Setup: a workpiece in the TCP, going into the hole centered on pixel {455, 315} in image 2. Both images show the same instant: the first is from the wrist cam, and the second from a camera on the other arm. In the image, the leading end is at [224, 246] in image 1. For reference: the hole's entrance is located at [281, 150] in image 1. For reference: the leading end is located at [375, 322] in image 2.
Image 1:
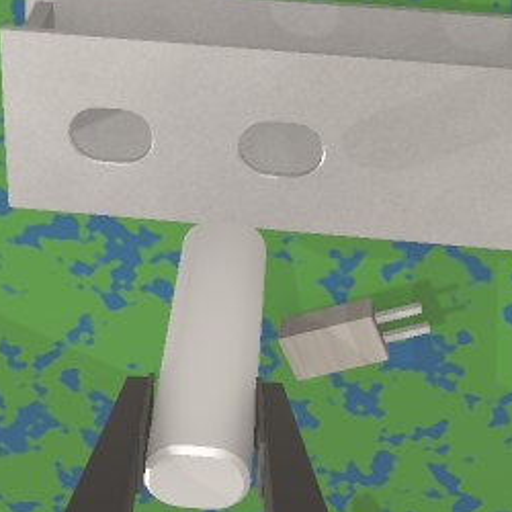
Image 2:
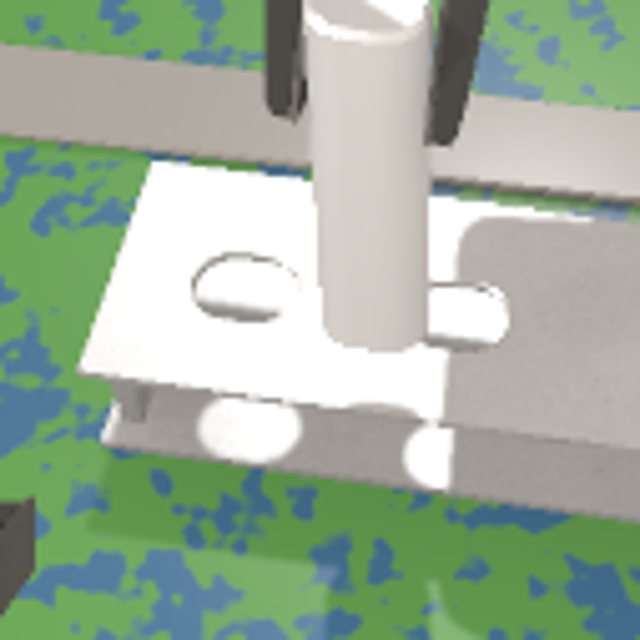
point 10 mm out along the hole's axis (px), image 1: [277, 184]
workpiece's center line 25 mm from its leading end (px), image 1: [213, 338]
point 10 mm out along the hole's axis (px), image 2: [454, 272]
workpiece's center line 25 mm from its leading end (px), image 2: [372, 191]
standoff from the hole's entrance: 13 mm
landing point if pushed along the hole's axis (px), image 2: [381, 377]
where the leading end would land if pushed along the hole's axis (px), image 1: [231, 201]
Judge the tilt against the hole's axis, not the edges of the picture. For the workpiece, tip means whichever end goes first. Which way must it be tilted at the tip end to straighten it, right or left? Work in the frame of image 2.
right
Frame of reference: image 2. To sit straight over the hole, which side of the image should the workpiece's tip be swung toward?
Right
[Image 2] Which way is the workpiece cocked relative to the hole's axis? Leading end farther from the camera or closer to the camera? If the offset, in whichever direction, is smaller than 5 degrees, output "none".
none
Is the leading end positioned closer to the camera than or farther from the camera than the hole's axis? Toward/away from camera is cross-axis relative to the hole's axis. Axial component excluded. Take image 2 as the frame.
closer
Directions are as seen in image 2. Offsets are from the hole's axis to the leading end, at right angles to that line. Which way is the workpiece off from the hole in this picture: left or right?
left
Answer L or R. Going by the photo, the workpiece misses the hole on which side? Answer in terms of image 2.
L
